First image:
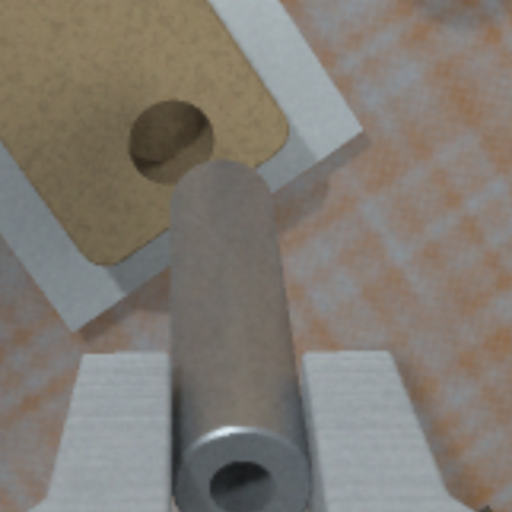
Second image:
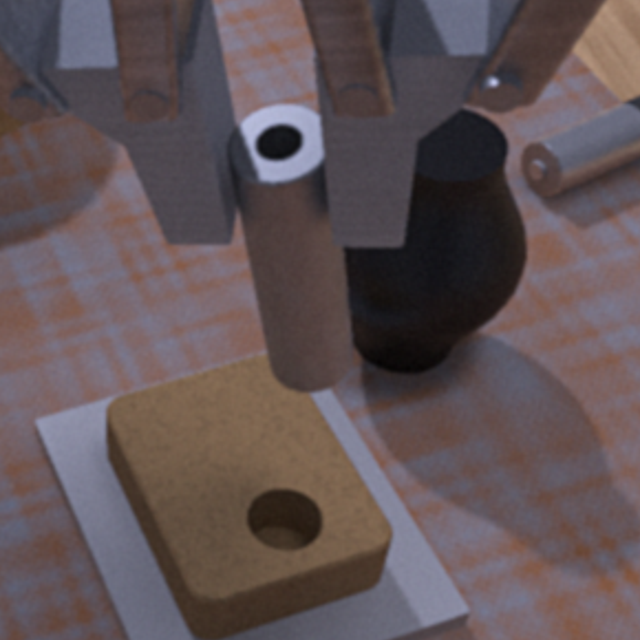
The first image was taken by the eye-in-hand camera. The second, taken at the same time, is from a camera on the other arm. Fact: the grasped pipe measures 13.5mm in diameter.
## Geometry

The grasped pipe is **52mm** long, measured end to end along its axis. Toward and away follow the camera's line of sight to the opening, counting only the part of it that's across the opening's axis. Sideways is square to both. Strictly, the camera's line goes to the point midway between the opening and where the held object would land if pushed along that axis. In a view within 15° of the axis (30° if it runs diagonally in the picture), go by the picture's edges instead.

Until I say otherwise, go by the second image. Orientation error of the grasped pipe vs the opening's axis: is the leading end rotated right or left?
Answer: Right
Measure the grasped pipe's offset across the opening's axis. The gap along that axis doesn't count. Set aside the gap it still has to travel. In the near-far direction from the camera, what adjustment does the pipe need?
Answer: Move it nearer the camera.
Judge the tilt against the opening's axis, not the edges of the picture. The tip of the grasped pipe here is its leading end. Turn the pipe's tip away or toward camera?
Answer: toward
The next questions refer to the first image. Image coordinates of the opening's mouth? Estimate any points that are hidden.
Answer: (171, 142)
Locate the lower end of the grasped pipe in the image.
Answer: (221, 205)
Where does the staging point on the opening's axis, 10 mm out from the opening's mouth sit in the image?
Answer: (181, 160)
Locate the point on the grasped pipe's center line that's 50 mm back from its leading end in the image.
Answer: (241, 472)
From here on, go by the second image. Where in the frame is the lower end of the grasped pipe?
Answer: (310, 357)
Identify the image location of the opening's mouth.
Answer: (284, 519)
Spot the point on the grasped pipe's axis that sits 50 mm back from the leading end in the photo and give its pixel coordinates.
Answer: (280, 153)
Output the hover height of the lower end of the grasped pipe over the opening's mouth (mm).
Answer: 41.2 mm
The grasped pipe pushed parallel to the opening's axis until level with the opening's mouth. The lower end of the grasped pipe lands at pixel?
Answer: (287, 503)
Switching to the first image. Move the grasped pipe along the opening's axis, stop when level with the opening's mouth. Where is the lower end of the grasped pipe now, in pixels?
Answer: (171, 121)
